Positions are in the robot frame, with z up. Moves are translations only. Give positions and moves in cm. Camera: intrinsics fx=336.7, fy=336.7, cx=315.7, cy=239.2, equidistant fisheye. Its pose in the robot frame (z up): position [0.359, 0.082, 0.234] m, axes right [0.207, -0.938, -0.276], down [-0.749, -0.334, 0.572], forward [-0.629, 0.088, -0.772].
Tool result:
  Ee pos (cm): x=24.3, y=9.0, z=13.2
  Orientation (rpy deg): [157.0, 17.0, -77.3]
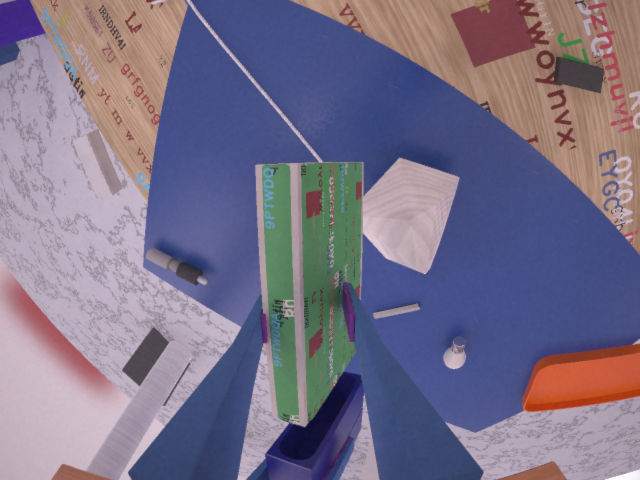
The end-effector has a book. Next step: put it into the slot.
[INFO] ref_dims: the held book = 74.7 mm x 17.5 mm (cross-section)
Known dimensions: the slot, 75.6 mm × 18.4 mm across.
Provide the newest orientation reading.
[157.0, 17.0, -77.3]
